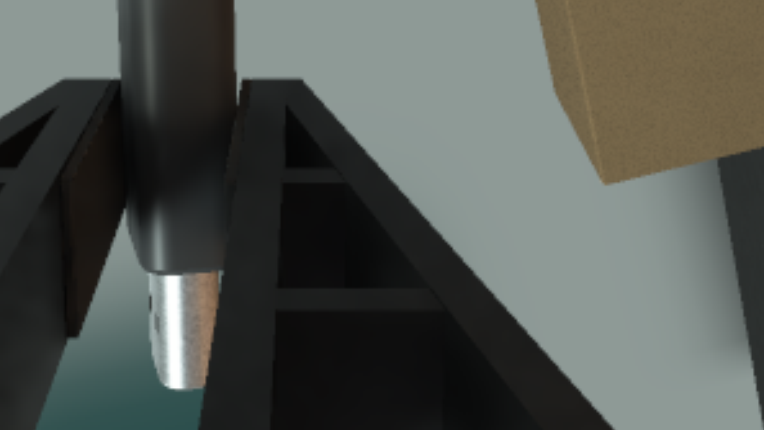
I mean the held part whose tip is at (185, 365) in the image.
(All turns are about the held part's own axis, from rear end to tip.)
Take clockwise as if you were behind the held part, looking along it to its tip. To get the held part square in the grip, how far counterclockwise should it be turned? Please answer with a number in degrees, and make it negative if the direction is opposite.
-12.6
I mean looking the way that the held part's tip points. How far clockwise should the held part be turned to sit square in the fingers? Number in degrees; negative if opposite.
12.6
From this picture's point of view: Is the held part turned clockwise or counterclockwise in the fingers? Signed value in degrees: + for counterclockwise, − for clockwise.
12.6
